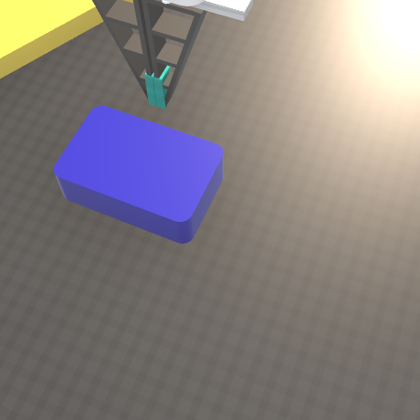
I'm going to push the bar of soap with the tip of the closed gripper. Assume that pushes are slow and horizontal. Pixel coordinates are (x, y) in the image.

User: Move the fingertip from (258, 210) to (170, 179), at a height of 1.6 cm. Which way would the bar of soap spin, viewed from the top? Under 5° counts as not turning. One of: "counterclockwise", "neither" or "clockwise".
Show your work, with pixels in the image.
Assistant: In the image, it goes mostly left.
The center of mass is at (141, 172).
The push's line passes through the center of mass.
Pushing left, through the center of mass, slides it with almost no turn.
Answer: neither
